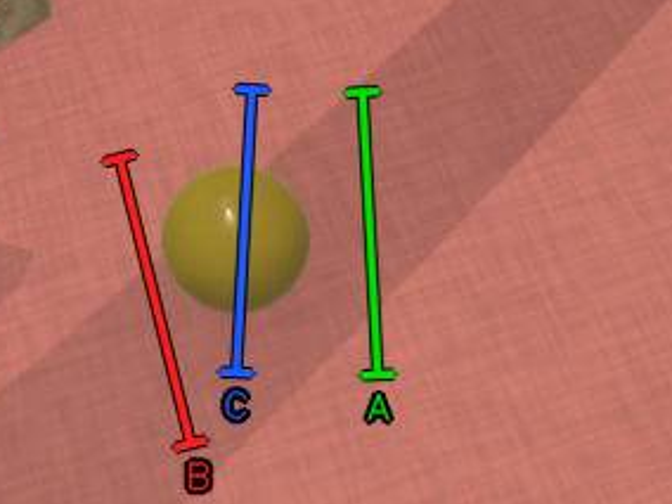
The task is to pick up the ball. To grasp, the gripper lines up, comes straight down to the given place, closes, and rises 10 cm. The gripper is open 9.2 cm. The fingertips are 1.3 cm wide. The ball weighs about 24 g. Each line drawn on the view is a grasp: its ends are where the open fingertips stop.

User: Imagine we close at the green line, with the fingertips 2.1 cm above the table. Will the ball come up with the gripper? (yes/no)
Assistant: no
